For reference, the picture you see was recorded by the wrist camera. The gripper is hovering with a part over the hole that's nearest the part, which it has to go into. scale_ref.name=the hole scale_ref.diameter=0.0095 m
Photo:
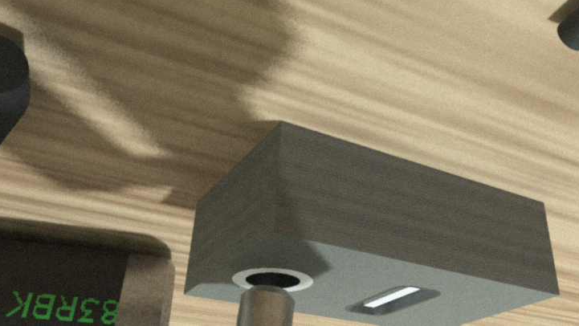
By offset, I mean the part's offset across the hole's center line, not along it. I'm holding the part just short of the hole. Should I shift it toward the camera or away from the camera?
I should shift it away from the camera.
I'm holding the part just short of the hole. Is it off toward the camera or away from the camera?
It's off toward the camera.
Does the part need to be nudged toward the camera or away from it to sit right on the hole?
Away from it
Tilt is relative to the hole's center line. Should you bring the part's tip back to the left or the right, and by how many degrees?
The left, 4°
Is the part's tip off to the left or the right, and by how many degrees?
The right, 4°
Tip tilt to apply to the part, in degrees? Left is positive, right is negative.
+4°
